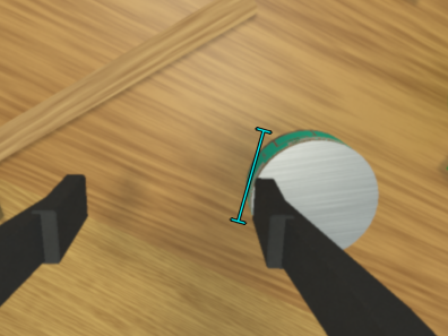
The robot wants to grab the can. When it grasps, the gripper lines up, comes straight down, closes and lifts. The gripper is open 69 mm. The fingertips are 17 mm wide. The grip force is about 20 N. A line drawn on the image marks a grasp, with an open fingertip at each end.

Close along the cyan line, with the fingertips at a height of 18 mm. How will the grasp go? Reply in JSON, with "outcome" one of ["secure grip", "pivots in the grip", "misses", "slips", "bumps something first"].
{"outcome": "slips"}
